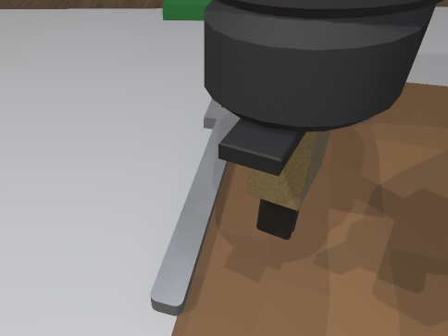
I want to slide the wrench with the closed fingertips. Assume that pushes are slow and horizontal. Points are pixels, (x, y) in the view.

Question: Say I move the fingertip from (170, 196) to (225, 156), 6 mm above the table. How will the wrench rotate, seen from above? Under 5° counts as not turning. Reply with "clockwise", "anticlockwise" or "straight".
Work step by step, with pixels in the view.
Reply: In the view, it goes mostly right.
The center of mass is at (212, 168).
The push's line passes through the center of mass.
Pushing right, through the center of mass, slides it with almost no turn.
Answer: straight
